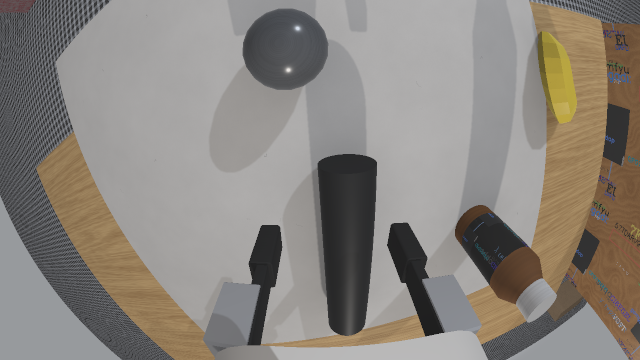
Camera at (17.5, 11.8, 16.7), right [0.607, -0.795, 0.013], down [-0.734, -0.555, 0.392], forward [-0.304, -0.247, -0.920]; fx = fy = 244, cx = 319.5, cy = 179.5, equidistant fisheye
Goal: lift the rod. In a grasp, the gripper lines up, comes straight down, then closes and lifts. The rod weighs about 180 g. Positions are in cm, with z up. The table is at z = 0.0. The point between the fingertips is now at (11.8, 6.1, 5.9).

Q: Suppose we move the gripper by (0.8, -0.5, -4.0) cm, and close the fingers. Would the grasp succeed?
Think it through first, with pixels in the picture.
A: Open fingertips: (301, 198) and (386, 197)
Their height above the table: 1.8 cm
Way in: clear.
The fingers overlap it by 2.0 cm from their tips.
Width at the pads: 3.8 cm
Once gripped, the pads press on it about 5° from head-on.
Weight: about 180 g
Center of mass: (348, 262), 6.0 cm horizontally from the middle of where it's gripped
The pads can hold that.
Answer: Yes
